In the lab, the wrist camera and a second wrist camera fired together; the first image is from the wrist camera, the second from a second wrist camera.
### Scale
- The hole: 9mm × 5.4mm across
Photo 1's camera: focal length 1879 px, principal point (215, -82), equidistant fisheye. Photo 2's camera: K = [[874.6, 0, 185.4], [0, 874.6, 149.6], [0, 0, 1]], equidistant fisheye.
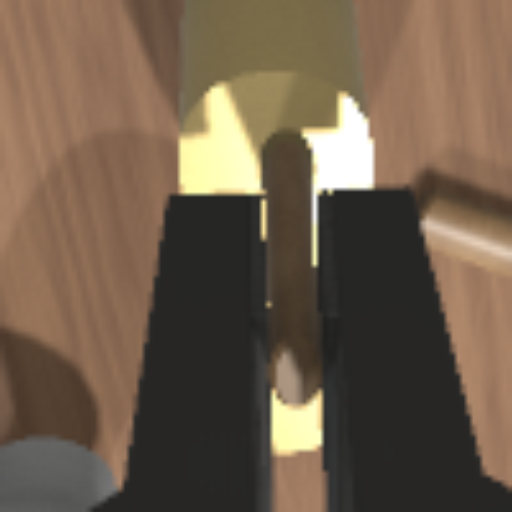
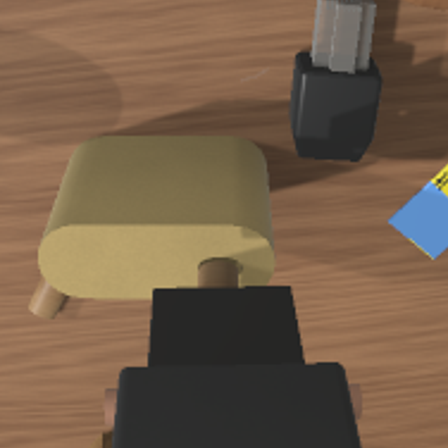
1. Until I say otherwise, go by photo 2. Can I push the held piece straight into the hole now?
Yes. It's lined up and straight, so guide it straight in.
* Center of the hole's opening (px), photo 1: (287, 169)
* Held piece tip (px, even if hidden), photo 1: (287, 173)
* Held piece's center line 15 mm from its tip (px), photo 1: (291, 275)
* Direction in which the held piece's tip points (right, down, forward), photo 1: [0.01, -0.47, 0.88]
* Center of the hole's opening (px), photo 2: (220, 268)
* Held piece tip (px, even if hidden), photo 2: (218, 268)
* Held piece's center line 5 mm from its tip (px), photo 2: (218, 283)
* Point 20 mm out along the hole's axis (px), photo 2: (219, 330)
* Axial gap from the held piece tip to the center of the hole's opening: 0.2 mm
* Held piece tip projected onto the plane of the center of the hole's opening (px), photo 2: (218, 268)
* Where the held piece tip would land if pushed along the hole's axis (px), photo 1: (287, 172)
